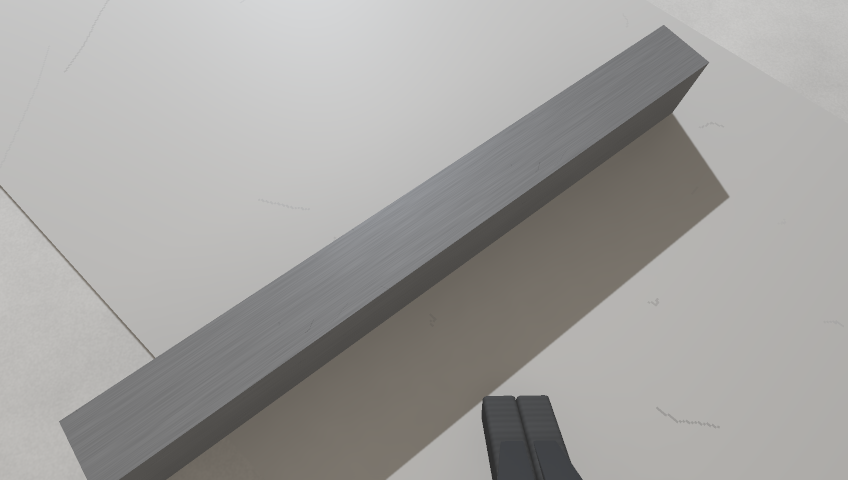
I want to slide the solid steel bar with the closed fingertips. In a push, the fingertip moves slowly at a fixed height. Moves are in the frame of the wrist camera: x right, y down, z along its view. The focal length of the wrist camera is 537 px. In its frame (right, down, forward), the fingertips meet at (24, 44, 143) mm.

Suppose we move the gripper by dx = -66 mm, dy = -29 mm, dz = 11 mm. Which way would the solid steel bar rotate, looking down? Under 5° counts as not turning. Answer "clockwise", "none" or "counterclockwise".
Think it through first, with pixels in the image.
The push goes from (514, 406) to (279, 293).
In the image, it goes mostly left.
The center of mass is at (435, 231). Projected to the push's height, it's at (434, 243).
The push's line passes below the center of mass.
Pushing left, below the center of mass, turns it clockwise.
Answer: clockwise
